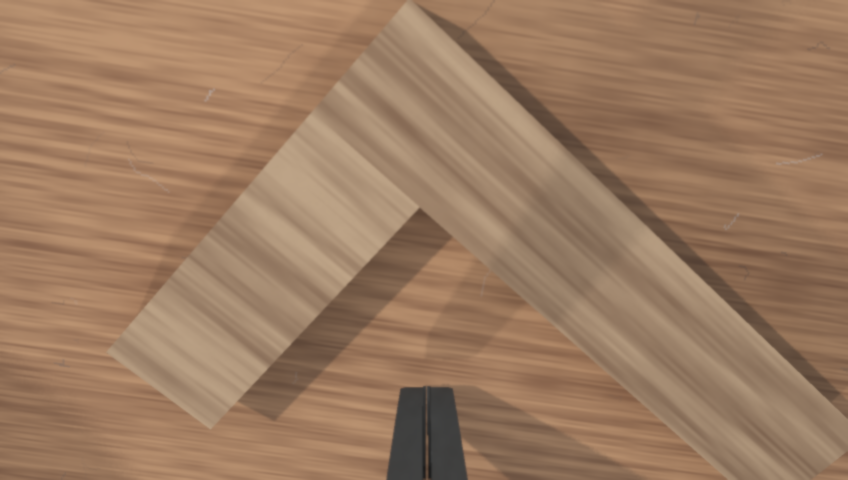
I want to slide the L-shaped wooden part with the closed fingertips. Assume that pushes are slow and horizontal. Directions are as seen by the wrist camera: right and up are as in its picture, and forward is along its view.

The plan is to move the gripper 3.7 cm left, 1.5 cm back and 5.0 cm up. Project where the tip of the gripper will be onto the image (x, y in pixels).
[263, 186]

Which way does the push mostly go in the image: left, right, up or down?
up

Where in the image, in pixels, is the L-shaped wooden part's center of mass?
[488, 273]

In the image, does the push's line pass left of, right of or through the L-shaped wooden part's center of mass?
Left of it

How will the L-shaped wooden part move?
It slides, and turns clockwise by about 20° (seen from above).
